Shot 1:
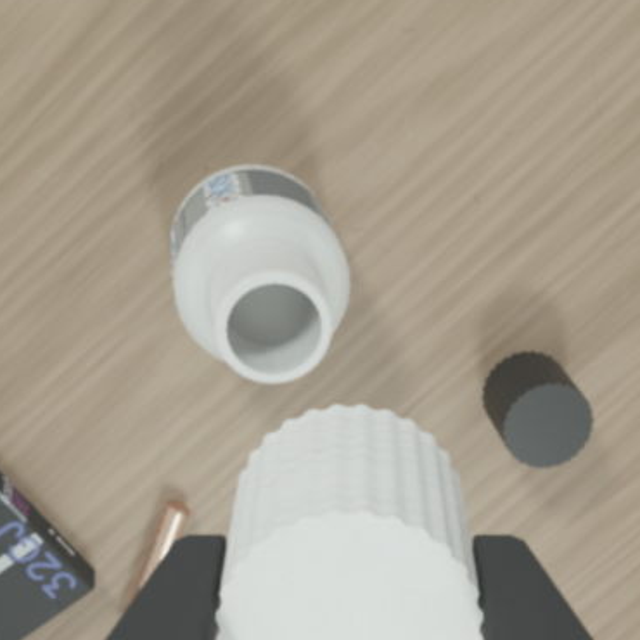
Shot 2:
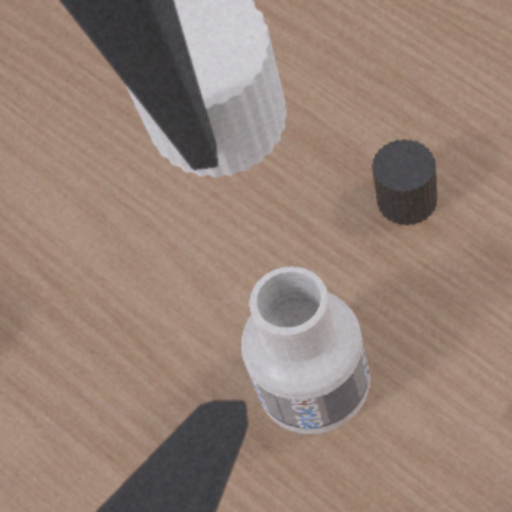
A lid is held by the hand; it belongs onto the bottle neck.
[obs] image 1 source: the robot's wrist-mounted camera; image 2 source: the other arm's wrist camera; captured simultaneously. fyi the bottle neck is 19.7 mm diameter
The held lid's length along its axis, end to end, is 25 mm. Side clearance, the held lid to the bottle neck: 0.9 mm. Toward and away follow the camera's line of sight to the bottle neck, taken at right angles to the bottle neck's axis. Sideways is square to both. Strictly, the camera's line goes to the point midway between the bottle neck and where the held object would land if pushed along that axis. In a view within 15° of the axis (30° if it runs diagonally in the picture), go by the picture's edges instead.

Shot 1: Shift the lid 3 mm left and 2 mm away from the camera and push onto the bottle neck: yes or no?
No. Swing the lid's rear end 8° right, pivoting on its leading end. Then make that move, and push it straight on.
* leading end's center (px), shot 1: [349, 508]
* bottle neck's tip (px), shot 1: [274, 329]
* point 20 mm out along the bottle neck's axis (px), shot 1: [286, 373]
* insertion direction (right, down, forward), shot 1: [-0.14, -0.44, 0.89]
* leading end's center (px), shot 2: [217, 115]
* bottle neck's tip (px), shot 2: [288, 299]
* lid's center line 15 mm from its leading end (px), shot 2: [202, 74]
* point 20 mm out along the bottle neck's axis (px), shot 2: [276, 258]
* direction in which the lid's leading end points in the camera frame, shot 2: [-0.07, 0.32, 0.95]
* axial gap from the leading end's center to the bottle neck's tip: 71 mm
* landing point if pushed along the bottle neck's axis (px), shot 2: [275, 293]
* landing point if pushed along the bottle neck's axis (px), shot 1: [288, 310]
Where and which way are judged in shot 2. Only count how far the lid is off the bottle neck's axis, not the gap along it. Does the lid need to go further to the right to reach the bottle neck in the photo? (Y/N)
Y
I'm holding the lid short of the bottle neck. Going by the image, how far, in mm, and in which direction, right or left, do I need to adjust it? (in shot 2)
3 mm, right
